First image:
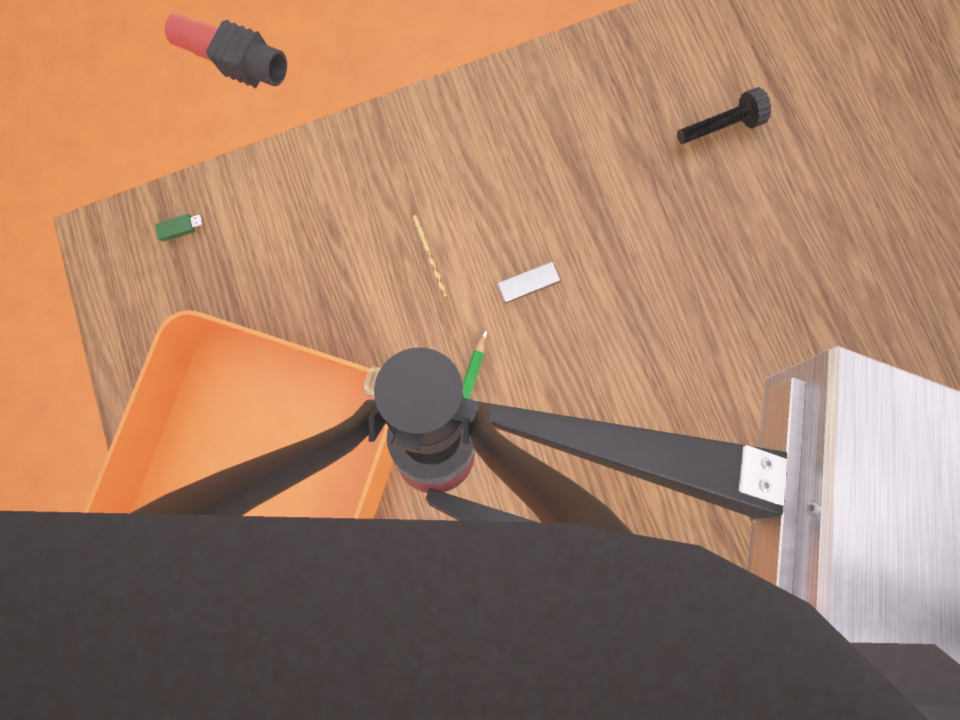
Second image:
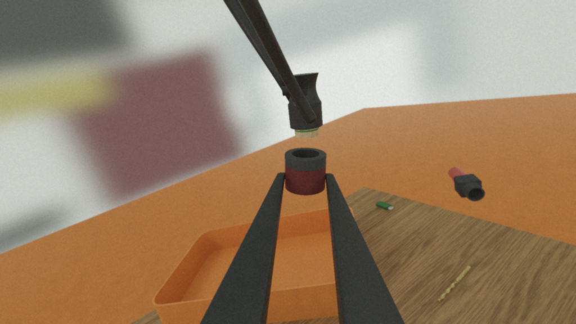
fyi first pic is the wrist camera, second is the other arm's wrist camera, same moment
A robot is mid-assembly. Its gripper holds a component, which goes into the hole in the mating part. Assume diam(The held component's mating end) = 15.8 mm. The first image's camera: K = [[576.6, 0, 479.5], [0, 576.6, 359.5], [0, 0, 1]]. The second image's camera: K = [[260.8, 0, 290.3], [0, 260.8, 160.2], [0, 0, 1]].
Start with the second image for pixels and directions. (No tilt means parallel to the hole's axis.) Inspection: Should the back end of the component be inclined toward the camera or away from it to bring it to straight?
The back end should be inclined 2° away from the camera.
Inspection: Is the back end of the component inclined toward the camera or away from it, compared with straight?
The back end is inclined 2° toward the camera.
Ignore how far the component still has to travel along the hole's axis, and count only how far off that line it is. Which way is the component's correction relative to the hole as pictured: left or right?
Left
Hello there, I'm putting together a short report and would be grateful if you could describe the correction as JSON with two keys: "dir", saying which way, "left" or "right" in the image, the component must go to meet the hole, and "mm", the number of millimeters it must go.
{"dir": "left", "mm": 0.9}
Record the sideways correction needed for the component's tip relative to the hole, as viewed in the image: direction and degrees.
Left, 6°
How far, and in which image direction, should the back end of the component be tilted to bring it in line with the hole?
6° to the right
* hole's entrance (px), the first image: (431, 435)
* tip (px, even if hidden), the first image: (428, 420)
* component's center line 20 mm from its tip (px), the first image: (423, 405)
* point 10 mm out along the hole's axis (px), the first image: (429, 425)
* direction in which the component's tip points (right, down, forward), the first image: [-0.02, 0.29, 0.96]
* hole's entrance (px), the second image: (305, 153)
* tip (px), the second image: (307, 135)
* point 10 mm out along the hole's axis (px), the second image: (305, 138)
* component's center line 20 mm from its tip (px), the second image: (304, 103)
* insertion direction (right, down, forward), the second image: [0.00, 0.94, 0.33]
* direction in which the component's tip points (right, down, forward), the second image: [0.11, 0.93, 0.35]
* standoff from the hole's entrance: 12.4 mm
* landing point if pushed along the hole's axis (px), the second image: (306, 153)
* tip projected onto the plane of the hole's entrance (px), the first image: (431, 432)
